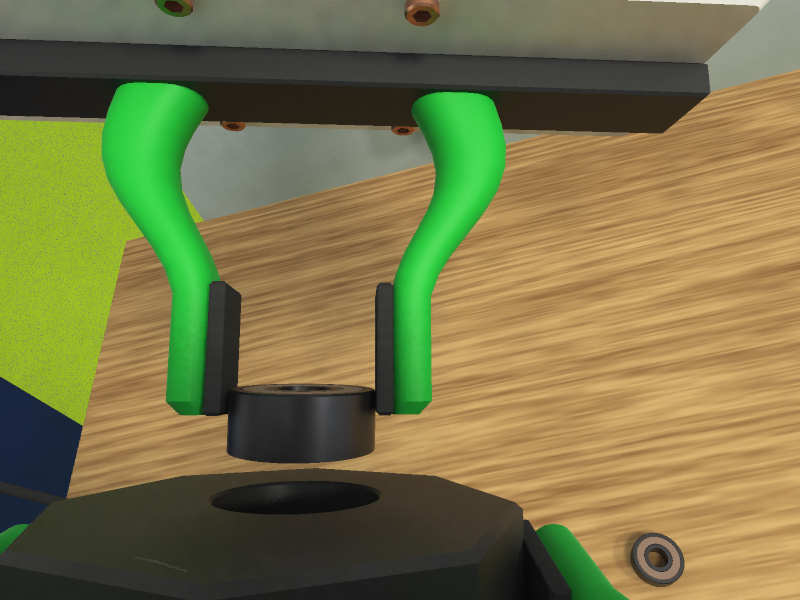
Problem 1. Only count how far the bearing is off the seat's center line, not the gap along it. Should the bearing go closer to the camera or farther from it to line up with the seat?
Closer

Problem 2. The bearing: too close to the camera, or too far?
Too far

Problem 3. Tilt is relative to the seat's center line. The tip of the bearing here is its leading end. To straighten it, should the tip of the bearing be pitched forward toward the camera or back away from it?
The tip should be pitched forward toward the camera.
